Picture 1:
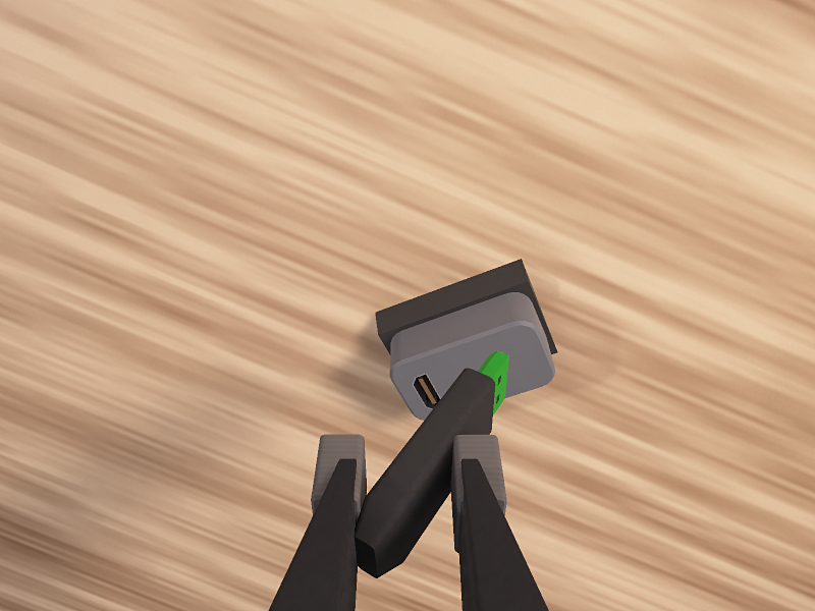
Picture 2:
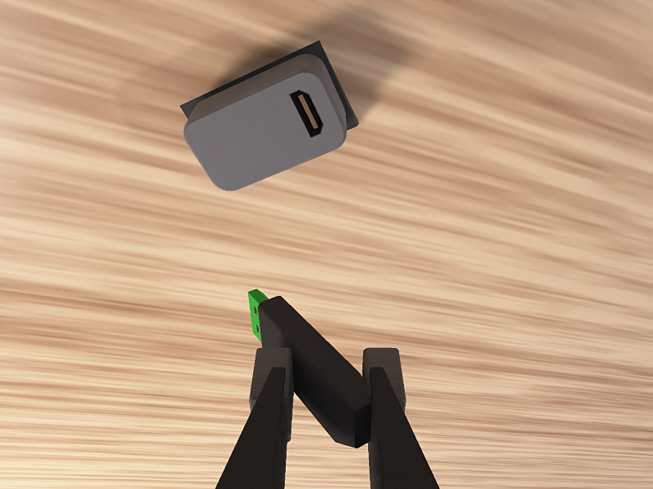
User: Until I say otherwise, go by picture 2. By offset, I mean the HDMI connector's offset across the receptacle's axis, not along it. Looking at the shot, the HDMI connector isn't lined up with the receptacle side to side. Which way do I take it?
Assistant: Right
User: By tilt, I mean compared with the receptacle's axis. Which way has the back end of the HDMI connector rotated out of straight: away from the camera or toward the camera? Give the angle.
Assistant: Toward the camera, 13°
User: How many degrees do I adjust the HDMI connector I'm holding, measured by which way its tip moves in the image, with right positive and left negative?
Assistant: 31°
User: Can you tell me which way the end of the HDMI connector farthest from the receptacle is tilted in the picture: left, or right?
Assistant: Right
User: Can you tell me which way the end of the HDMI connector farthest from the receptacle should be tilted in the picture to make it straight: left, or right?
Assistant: Left
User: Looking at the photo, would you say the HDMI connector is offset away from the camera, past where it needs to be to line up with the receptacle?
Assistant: Yes
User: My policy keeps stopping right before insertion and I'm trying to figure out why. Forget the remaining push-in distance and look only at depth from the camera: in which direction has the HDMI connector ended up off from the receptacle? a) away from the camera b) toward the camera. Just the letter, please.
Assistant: a
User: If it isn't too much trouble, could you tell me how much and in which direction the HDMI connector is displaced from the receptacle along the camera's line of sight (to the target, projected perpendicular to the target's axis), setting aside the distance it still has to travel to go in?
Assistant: 44.2 mm away from the camera
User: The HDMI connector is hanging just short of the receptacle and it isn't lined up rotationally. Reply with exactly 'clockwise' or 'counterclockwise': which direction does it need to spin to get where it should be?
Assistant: counterclockwise
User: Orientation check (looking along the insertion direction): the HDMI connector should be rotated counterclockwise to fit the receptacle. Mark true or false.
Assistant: True
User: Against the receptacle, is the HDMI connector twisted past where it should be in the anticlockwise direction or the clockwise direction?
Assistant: clockwise
